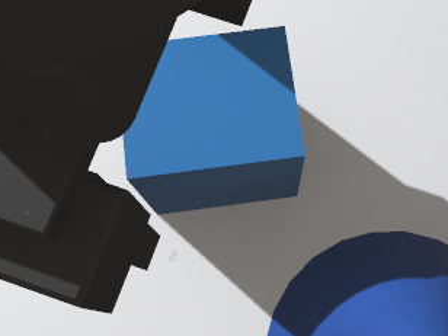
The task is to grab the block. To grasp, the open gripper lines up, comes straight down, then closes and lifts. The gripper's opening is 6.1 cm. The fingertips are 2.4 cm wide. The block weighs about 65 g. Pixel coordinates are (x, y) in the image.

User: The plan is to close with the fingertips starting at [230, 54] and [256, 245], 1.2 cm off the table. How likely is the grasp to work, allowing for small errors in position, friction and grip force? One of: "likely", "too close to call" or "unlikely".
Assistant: likely
